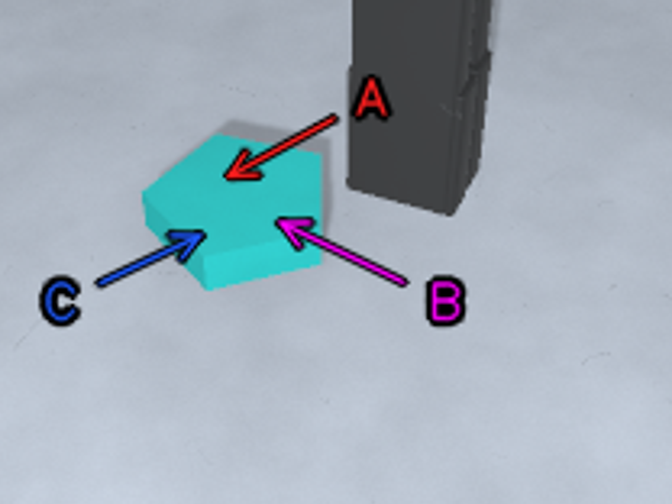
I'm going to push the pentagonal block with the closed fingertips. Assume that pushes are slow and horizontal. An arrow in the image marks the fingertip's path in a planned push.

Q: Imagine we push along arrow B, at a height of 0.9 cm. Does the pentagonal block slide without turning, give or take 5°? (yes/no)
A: yes
